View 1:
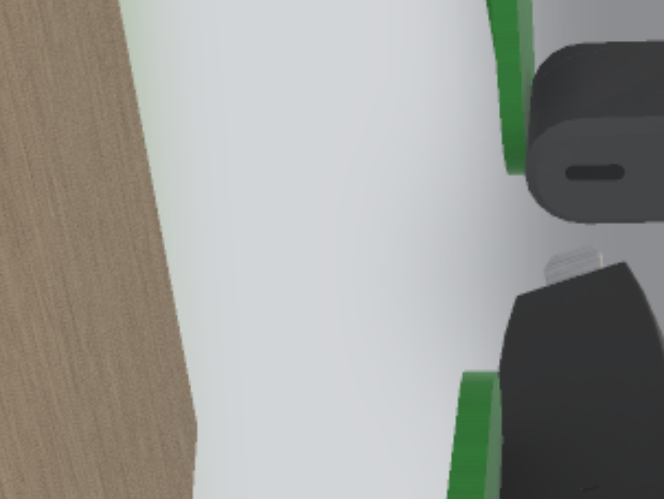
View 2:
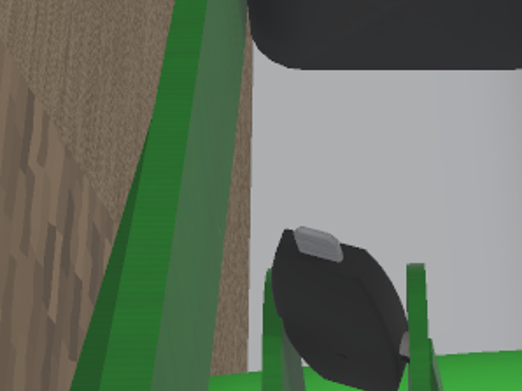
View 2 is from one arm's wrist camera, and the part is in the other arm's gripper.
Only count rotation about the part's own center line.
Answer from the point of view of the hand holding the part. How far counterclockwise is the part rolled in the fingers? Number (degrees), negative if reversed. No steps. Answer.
19

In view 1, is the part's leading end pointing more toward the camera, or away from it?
Away

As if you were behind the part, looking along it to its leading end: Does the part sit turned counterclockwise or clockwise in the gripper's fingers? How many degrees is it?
Counterclockwise, 19°

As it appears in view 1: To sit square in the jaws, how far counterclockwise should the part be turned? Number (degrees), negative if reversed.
-19

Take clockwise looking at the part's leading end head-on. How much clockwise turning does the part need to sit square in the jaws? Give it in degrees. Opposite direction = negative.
-19
